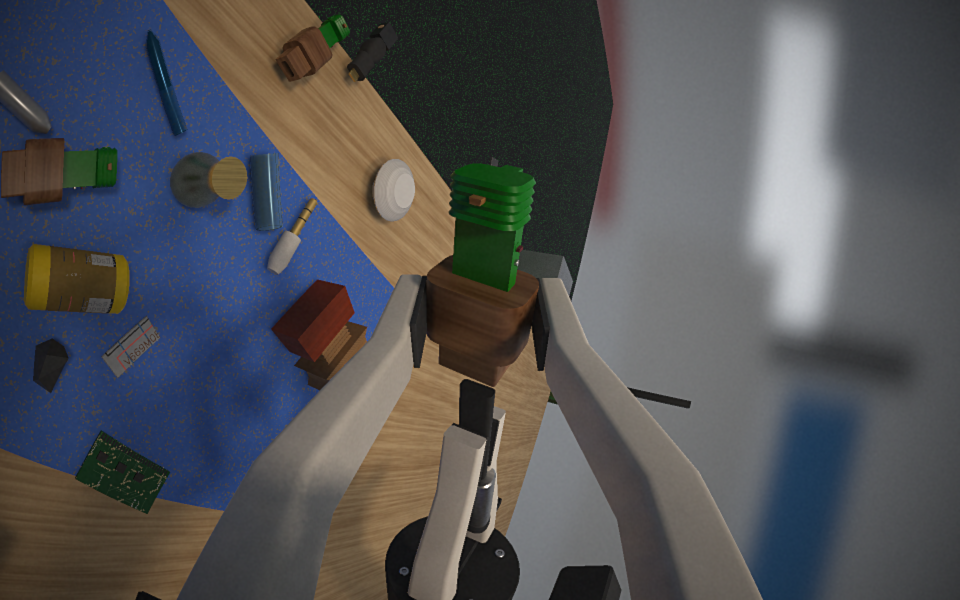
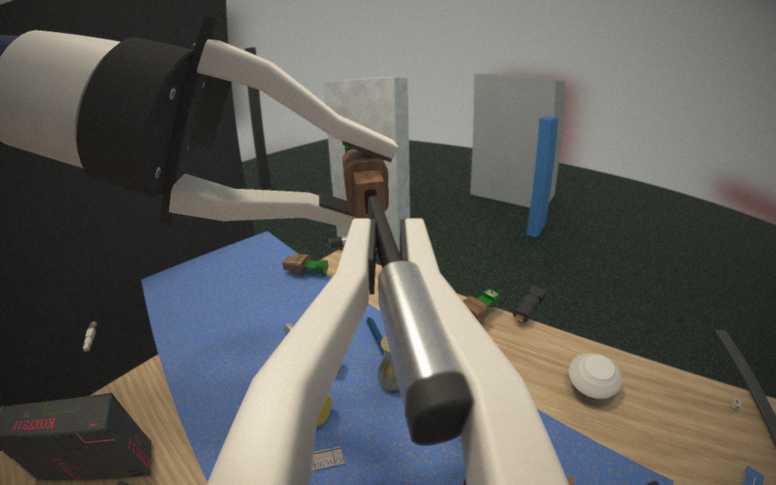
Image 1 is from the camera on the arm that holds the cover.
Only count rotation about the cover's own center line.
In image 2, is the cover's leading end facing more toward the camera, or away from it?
toward
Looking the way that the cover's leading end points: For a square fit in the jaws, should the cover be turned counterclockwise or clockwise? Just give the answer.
counterclockwise
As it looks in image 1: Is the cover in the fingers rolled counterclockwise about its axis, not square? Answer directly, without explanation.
no
